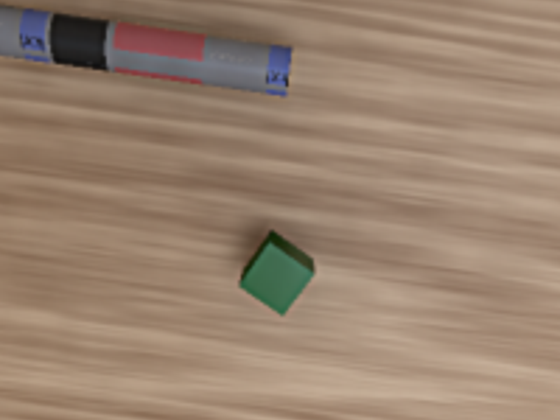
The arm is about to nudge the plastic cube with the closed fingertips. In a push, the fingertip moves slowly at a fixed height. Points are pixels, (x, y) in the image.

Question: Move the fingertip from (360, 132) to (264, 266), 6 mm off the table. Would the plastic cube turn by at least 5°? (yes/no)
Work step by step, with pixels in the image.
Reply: In the image, it goes mostly down.
The center of mass is at (277, 272).
The push's line passes left of the center of mass.
Pushing down, left of the center of mass, turns it counterclockwise.
Answer: yes
